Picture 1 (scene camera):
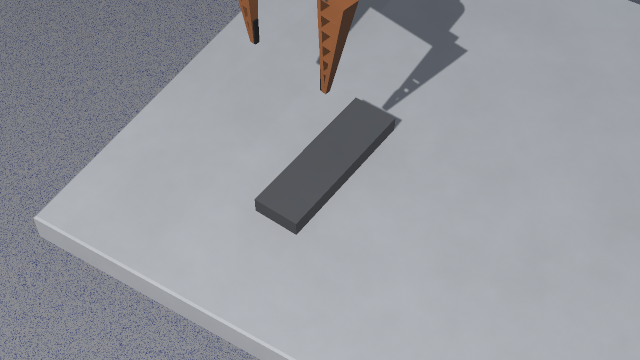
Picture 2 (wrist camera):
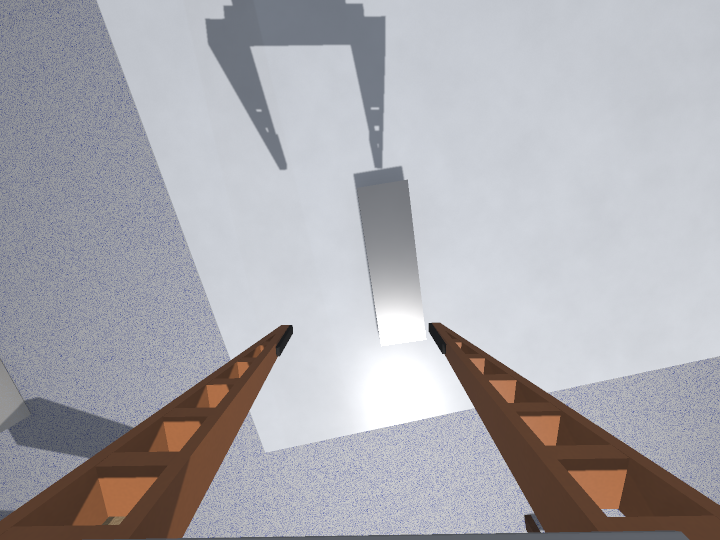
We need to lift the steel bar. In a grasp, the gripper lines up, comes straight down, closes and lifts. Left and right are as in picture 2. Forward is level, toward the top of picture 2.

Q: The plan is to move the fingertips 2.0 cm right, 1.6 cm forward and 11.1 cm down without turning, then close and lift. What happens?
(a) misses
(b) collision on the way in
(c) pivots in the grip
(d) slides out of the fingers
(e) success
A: e

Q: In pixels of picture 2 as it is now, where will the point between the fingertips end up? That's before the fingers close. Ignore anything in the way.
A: (381, 263)

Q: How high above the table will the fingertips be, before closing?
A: 0.2 cm

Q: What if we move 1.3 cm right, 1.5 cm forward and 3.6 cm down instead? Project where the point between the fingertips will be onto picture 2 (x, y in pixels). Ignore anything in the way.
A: (379, 284)

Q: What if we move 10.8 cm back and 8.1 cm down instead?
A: (360, 401)

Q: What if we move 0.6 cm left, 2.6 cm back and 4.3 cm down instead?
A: (352, 336)

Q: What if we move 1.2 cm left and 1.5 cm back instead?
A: (338, 353)

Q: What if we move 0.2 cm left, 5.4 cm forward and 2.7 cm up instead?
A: (356, 228)

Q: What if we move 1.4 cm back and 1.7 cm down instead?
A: (360, 337)

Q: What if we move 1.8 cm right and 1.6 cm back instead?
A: (392, 354)

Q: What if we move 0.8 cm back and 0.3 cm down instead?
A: (360, 339)
